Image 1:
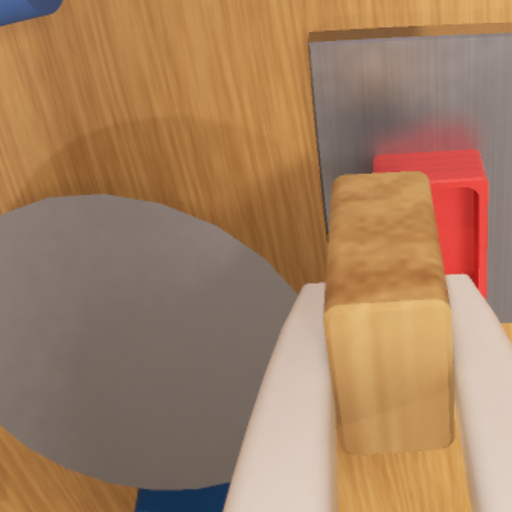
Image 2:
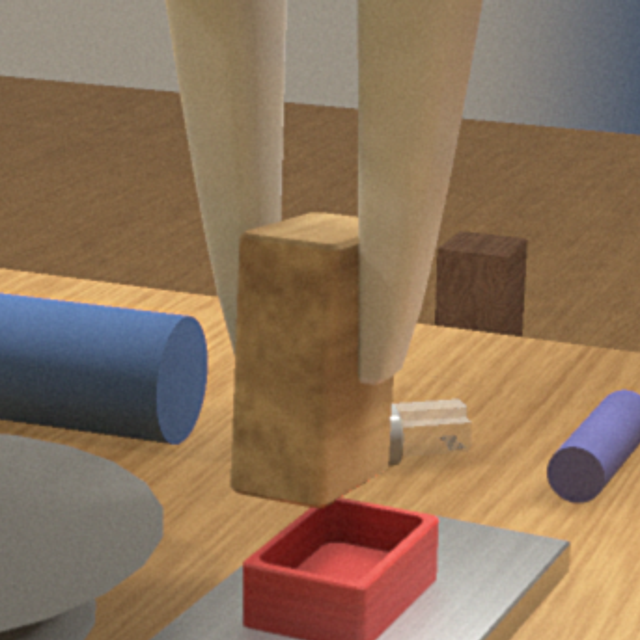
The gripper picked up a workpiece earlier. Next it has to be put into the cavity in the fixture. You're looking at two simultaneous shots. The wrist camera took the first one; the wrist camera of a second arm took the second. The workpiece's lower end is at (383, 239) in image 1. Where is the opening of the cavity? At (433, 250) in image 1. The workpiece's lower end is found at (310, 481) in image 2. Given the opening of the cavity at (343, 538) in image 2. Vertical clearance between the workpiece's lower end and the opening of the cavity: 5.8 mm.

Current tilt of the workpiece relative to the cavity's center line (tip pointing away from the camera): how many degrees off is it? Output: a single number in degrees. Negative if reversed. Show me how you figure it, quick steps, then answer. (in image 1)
If it were straight, the workpiece would be seen about 35° from end-on
It's seen about 30° from end-on
Its back end leans 35 - 30 = 5° towards the camera, so its tip points away from the camera
Answer: 5

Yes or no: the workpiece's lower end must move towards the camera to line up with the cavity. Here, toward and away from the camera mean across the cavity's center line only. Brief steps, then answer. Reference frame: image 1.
Image 1: tip at (383, 239), cavity at (433, 250)
Image 2: tip at (310, 481), cavity at (343, 538)
Let g be the gap along the axis, d the offset away from image 1's camera, and s the offset to the right in image 1
s ≈ -9.5 mm
In image 1 it looks -3.5 mm out along the axis: 0.6 g + 0.8 d + 0.04 s = -3.5
In image 2 it looks 9.8 mm out along the axis: 0.91 g - 0.38 d - 0.15 s = 9.8
Solving: g = 5.8 mm, d = -8.2 mm
Answer: No

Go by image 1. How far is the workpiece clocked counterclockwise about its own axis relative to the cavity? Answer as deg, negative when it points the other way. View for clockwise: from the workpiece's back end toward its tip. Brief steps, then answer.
Across its tip, its midline runs from (341, 241) to (426, 236)
Matched to the cavity, that would run from (341, 242) to (426, 236)
So it's rolled about 0°
Answer: 0

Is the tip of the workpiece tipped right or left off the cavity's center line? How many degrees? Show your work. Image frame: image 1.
Tip at (383, 239)
30 mm back along its center line: (389, 331)
If it were straight, that would be at (391, 345)
The difference has a component of 0.3 px left
At about 6.14 px/mm, that's 0.3 / 6.14 = 0.0 mm
Its back end leans asin(0.0 / 30) = 0° that way
Answer: 0°

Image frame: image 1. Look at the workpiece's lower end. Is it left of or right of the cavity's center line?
Left

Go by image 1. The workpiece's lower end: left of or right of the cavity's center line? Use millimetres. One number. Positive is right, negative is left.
-9.5
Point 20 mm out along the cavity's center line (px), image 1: (442, 314)
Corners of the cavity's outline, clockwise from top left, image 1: (383, 192), (479, 186), (478, 303), (391, 309)
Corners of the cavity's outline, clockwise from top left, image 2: (253, 560), (329, 498), (428, 517), (357, 582)
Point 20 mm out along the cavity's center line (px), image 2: (345, 427)
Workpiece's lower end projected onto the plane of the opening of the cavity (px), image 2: (310, 511)
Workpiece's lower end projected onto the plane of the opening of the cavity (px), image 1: (382, 222)

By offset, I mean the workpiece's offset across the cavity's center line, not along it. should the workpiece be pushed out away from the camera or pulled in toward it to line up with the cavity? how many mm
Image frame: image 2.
pulled in toward the camera, 11.2 mm

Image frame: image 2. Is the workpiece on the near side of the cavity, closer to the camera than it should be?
No

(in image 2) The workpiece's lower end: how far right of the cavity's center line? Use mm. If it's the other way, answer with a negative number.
-5.6

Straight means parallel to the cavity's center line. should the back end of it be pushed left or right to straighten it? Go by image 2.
left
